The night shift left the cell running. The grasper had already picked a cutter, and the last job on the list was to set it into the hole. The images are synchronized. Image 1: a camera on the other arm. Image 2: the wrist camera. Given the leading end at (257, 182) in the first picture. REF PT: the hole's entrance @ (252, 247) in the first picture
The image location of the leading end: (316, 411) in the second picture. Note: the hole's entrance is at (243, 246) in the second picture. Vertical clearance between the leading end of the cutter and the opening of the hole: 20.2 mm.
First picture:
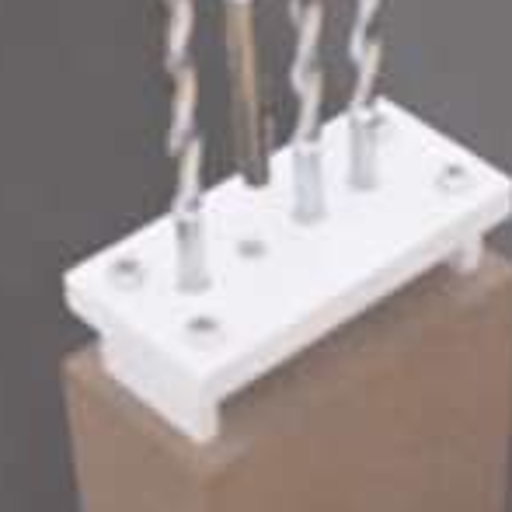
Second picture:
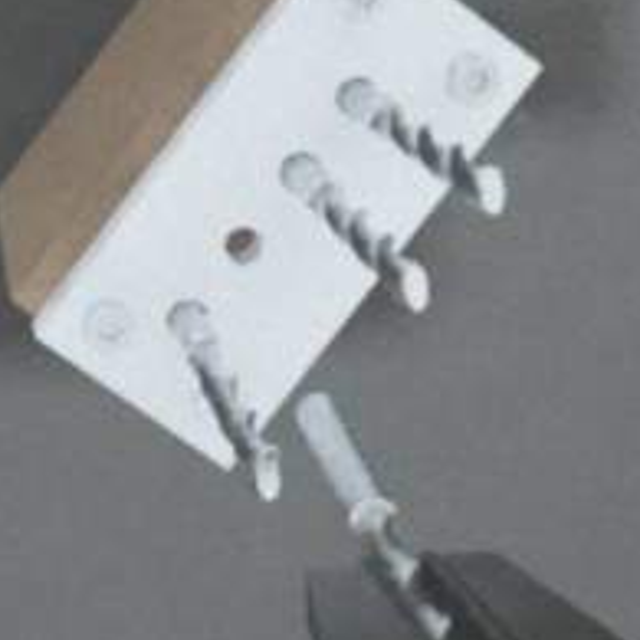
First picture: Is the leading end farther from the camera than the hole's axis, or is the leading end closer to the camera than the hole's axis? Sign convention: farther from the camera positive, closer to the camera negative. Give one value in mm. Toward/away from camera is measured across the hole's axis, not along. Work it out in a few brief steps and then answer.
The first picture: leading end at (257, 182), hole at (252, 247)
The second picture: leading end at (316, 411), hole at (243, 246)
Let g be the gap along the axis, d the offset away from the first picture's camera, and s the offset to the right in the first picture
s ≈ 1.0 mm
In the first picture it looks 7.6 mm out along the axis: 0.76 g + 0.65 d = 7.6
In the second picture it looks 17.0 mm out along the axis: 0.3 g - 0.88 d + 0.36 s = 17.0
Solving: g = 20.3 mm, d = -12.0 mm
Answer: -12.0
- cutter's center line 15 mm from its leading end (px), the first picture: (248, 77)
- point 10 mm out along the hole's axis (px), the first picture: (249, 186)
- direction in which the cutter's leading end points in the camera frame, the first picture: [0.03, 0.69, 0.72]
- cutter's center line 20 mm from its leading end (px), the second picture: (356, 488)
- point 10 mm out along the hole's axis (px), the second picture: (261, 270)
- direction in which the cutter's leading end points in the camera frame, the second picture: [-0.03, -0.19, 0.98]
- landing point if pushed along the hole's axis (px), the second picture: (276, 349)
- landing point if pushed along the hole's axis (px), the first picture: (262, 309)
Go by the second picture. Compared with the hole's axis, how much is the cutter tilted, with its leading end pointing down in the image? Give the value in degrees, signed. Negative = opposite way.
0
